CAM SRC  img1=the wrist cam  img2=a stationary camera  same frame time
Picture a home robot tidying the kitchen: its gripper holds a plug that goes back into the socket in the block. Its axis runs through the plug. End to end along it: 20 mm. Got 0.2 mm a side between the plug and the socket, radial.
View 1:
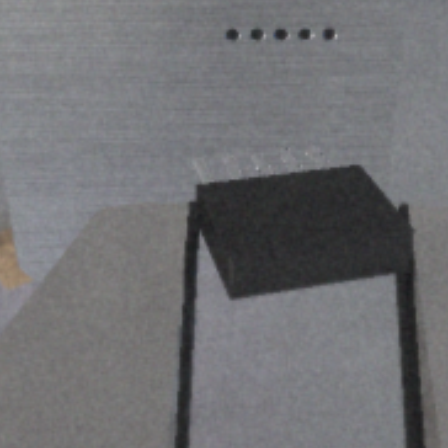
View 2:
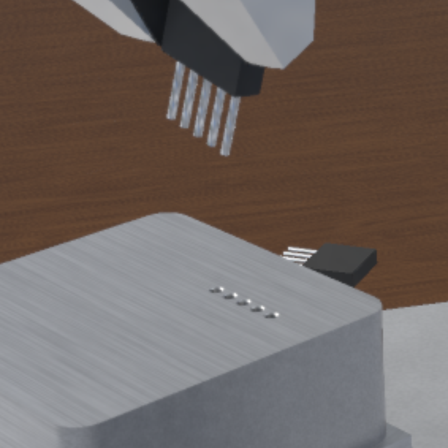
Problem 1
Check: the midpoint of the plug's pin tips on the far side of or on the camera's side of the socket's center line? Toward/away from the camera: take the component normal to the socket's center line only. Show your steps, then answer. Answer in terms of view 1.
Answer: View 1: tip at (256, 155), socket at (281, 34)
View 2: tip at (197, 135), socket at (243, 302)
Let g be the gap along the axis, d the offset away from view 1's camera, and s the offset to the right in view 1
s ≈ -4.3 mm
In view 1 it looks 9.9 mm out along the axis: 0.45 g + 0.89 d + 0.04 s = 9.9
In view 2 it looks 19.0 mm out along the axis: 0.91 g - 0.29 d - 0.28 s = 19.0
Solving: g = 19.9 mm, d = 1.2 mm
Answer: far side
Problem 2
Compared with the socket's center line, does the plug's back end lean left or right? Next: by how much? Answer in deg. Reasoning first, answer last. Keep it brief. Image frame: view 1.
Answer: Tip at (256, 155)
10 mm back along its center line: (287, 205)
If it were straight, that would be at (264, 224)
The difference has a component of 25.2 px right
At about 12.6 px/mm, that's 25.2 / 12.6 = 2.0 mm
Its back end leans asin(2.0 / 10) = 12° that way, so its tip points left
Answer: right, 12°
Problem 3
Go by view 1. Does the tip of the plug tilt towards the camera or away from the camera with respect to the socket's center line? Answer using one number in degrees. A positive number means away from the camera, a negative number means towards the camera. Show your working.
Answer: Tip at (256, 155)
10 mm back along its center line: (287, 205)
If it were straight, that would be at (264, 224)
The difference has a component of 12.6 px towards the camera
At about 10.05 px/mm, that's 12.6 / 10.05 = 1.3 mm
Its back end leans asin(1.3 / 10) = 7° that way, so its tip points away from the camera
Answer: 7
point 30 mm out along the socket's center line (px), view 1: (315, 203)
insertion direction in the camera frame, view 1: [-0.14, -0.56, 0.82]
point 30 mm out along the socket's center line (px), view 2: (228, 52)
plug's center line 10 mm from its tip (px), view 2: (213, 52)
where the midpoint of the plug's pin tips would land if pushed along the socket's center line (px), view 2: (208, 297)
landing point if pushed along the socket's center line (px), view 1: (243, 52)
